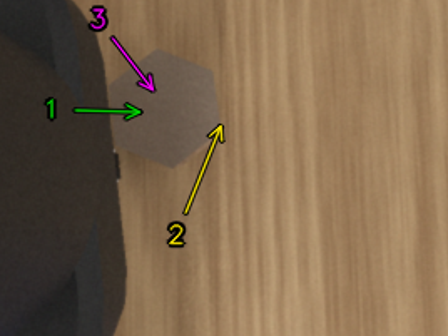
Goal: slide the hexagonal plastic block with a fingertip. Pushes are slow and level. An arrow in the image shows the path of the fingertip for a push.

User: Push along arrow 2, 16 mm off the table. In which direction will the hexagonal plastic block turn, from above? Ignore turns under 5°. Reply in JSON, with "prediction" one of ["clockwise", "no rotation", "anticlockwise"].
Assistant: {"prediction": "anticlockwise"}
